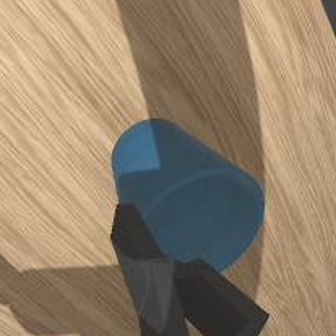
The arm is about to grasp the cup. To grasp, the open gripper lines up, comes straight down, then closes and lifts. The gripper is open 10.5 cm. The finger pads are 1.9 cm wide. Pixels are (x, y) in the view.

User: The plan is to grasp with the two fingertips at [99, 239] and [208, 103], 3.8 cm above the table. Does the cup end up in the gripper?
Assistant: Yes.
